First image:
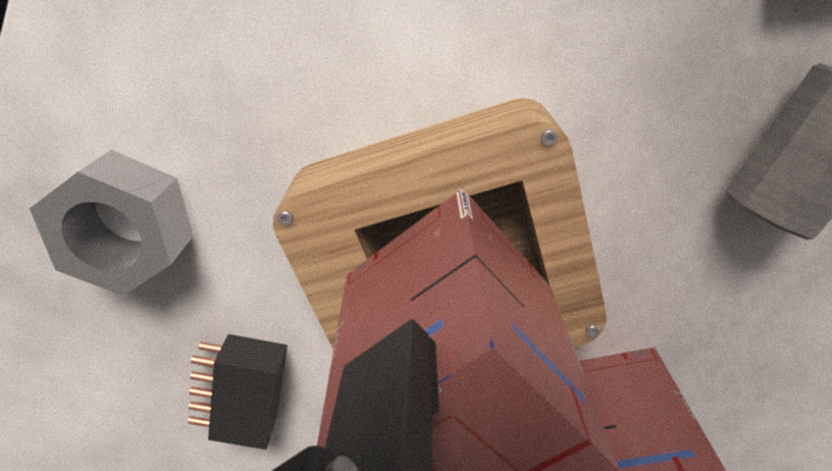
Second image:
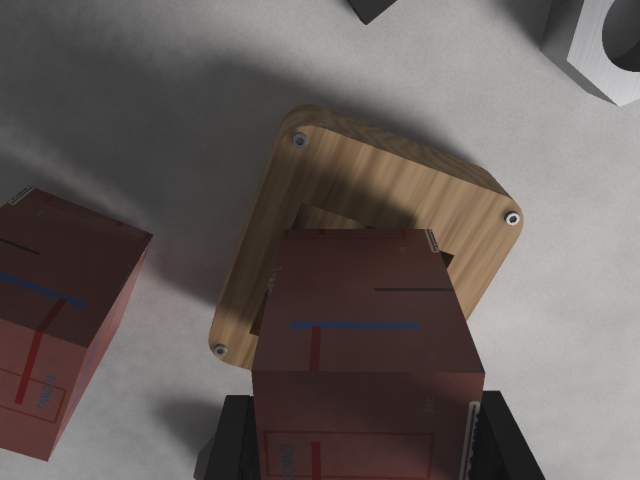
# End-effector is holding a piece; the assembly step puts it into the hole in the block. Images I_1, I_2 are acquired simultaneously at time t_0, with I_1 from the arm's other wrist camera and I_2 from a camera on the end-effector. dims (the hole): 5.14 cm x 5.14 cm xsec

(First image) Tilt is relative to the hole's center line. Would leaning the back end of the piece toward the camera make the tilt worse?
No

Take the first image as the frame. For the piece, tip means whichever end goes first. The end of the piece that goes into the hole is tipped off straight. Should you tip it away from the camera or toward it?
away

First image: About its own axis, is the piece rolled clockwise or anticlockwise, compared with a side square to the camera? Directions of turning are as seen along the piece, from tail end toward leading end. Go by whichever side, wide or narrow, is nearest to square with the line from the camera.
Anticlockwise

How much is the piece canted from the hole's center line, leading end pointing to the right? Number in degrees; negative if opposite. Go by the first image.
-1

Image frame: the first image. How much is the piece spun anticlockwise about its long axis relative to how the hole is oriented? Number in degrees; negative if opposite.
22

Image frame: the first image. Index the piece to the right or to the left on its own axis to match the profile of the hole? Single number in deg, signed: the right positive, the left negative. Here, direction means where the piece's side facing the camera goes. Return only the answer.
22
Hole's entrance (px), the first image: (460, 276)
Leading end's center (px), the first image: (449, 281)
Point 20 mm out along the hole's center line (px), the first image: (465, 314)
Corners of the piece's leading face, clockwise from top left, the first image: (346, 274), (462, 188), (551, 287), (439, 358)
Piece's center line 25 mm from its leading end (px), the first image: (455, 334)
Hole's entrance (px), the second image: (348, 295)
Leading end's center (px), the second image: (355, 292)
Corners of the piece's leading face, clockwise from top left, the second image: (282, 229), (431, 228), (421, 350), (288, 348)
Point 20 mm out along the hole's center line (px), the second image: (352, 332)
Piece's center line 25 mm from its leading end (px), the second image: (357, 339)
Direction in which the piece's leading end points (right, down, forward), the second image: [0.04, -0.44, 0.90]
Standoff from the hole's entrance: 2 mm
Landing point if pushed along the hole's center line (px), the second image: (354, 288)
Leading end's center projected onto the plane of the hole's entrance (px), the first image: (449, 277)

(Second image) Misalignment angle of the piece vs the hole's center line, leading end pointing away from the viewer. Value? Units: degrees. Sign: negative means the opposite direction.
1

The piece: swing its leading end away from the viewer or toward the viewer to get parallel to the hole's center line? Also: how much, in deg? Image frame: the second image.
1° toward
